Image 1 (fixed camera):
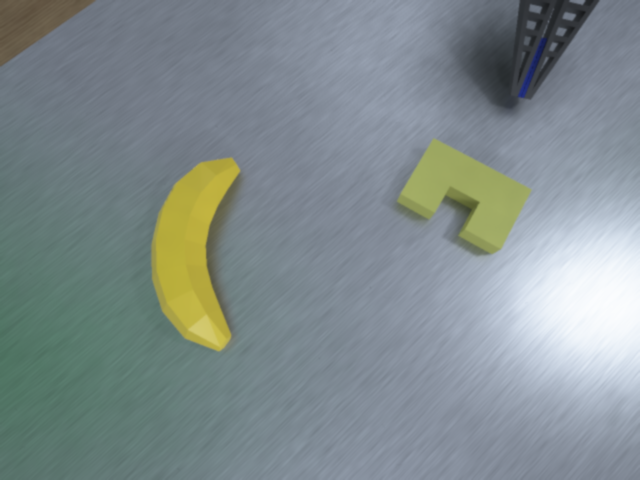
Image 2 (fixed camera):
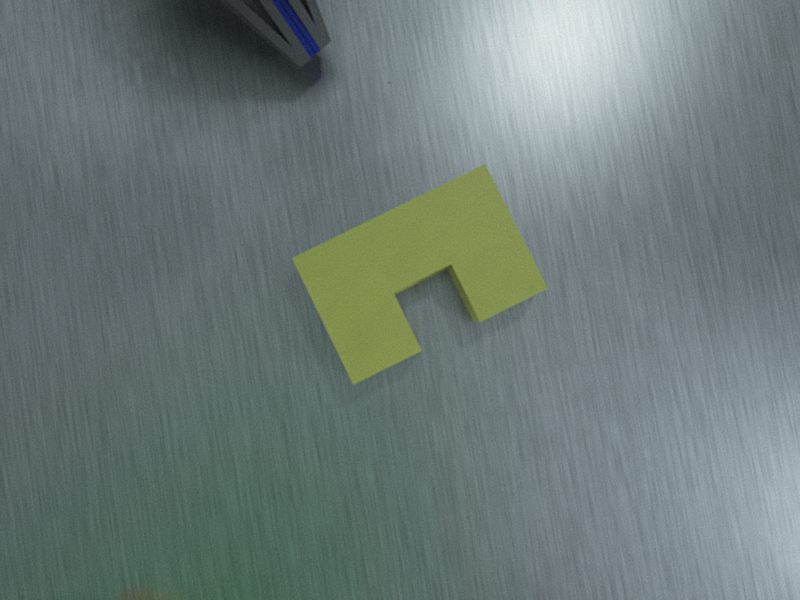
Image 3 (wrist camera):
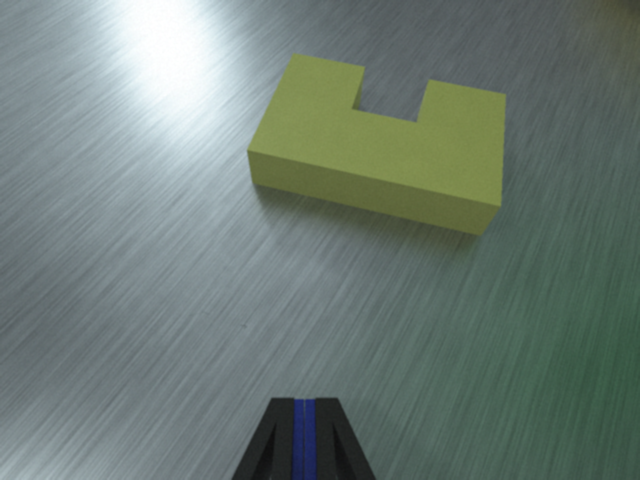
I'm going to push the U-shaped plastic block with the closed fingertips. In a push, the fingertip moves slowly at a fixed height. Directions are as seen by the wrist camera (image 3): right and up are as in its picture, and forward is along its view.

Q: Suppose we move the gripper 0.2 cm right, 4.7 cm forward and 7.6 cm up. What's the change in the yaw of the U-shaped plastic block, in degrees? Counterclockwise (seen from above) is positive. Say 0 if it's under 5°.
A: -35

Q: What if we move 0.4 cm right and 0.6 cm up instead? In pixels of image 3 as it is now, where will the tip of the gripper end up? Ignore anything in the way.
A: (324, 386)

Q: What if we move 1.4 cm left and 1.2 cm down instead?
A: (238, 473)
